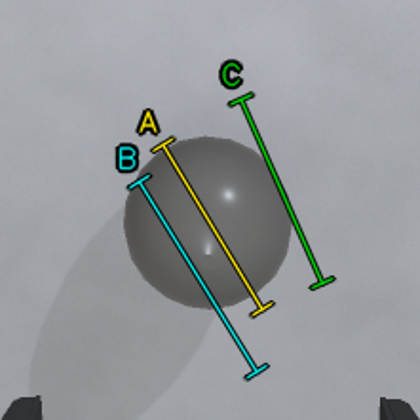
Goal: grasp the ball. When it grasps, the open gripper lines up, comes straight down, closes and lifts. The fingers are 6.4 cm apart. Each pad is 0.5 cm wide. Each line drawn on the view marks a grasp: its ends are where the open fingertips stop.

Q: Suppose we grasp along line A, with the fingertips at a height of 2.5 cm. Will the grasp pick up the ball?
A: Yes
